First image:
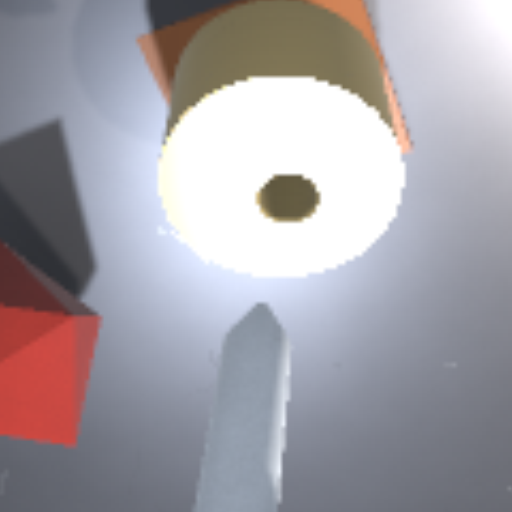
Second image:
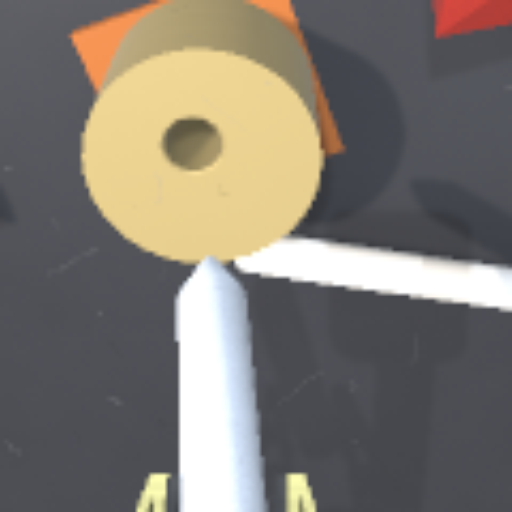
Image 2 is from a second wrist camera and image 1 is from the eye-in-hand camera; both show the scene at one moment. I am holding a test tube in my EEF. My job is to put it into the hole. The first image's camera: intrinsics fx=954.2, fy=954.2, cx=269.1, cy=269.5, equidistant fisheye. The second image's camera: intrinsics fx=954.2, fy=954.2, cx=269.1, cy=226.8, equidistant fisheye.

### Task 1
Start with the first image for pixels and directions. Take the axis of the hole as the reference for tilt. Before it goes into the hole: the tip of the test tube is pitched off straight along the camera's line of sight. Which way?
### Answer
Away from the lens
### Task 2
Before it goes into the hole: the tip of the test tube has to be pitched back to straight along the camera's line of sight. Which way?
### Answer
Toward the lens
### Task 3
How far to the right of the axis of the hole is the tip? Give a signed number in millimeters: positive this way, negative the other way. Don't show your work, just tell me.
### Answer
-6
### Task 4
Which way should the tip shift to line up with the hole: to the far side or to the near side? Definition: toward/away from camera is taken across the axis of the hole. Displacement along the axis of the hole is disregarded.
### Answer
far side
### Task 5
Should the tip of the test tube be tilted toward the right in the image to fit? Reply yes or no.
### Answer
no
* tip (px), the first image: (261, 309)
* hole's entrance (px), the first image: (288, 199)
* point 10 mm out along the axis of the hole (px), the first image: (289, 226)
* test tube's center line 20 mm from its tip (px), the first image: (252, 380)
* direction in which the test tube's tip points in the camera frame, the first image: [0.07, -0.58, 0.81]
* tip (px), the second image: (210, 262)
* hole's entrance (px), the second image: (192, 145)
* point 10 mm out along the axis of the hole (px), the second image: (189, 166)
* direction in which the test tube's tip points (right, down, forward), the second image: [-0.08, -0.58, 0.81]
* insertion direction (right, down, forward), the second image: [0.00, -0.52, 0.86]
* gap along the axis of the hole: 41 mm
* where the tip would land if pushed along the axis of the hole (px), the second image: (219, 162)
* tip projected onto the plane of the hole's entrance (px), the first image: (262, 183)
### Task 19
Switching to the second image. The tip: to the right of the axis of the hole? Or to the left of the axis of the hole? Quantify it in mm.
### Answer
6 mm right
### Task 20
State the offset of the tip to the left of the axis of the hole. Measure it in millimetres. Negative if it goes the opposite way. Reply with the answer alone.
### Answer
-6
